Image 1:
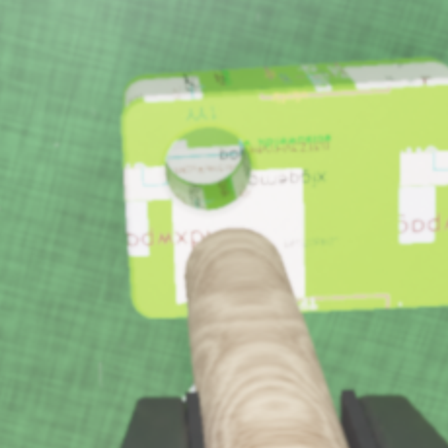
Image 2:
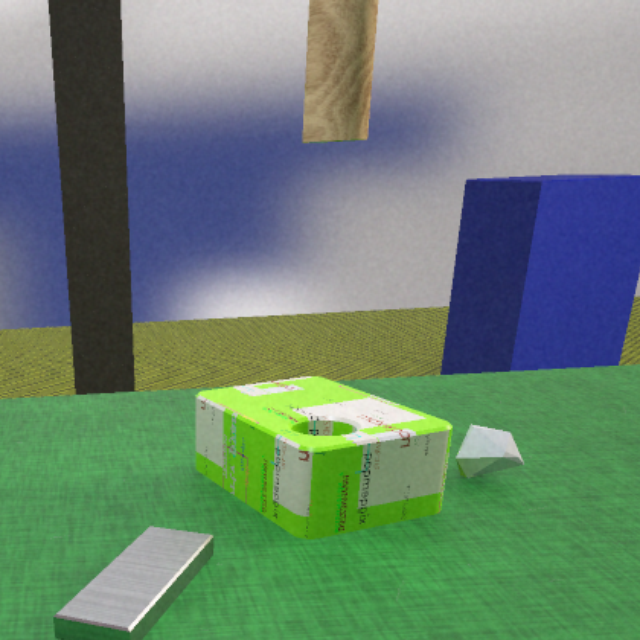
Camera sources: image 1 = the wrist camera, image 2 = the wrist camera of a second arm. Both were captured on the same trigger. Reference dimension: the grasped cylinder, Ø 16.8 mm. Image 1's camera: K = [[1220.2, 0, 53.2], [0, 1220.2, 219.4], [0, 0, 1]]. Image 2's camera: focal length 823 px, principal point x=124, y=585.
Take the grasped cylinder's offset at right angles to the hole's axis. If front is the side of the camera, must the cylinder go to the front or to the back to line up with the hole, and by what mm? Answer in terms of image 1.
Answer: To the back, 2.7 mm.
